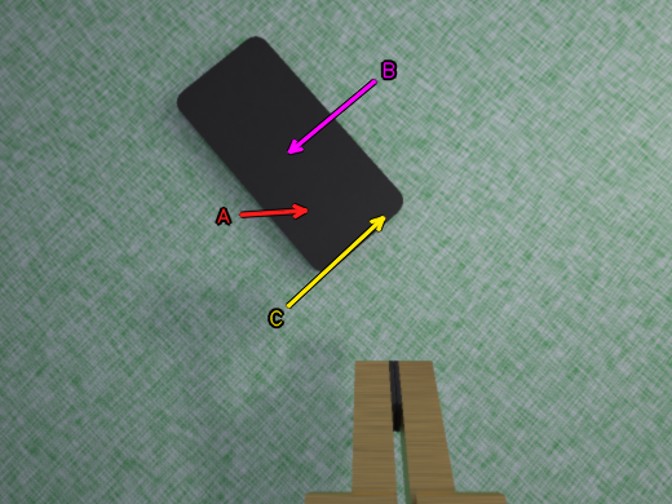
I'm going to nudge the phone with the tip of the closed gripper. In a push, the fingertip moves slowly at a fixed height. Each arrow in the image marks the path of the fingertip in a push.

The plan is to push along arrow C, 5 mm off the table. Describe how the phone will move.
It slides, and turns counterclockwise by about 30° (seen from above).
